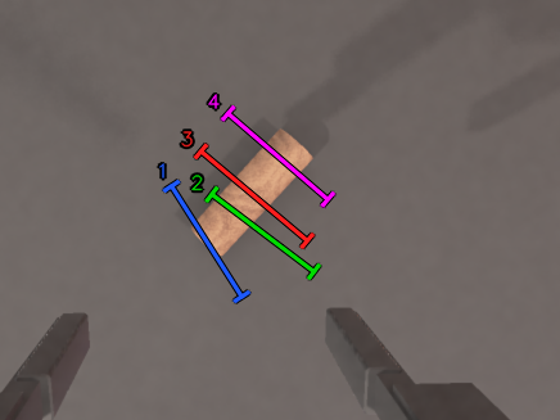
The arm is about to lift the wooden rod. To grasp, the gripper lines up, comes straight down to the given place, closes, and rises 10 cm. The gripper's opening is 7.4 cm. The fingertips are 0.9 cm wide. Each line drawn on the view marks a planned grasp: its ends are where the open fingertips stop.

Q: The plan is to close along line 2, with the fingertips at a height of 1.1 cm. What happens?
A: It's held firmly, and lifts cleanly.
